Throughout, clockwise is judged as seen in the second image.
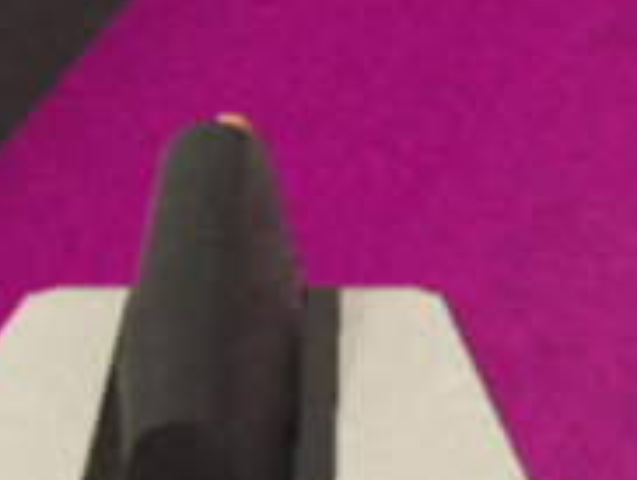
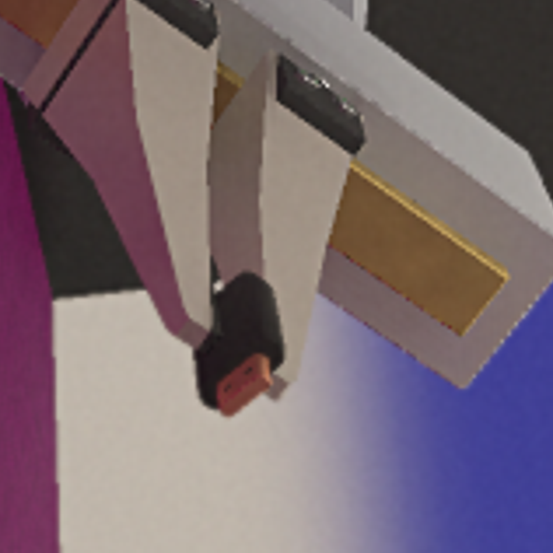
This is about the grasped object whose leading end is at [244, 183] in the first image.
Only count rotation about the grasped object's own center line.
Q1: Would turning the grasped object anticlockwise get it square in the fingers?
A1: Yes
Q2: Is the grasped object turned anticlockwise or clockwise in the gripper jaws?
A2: Clockwise
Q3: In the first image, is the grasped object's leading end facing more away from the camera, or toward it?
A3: Away
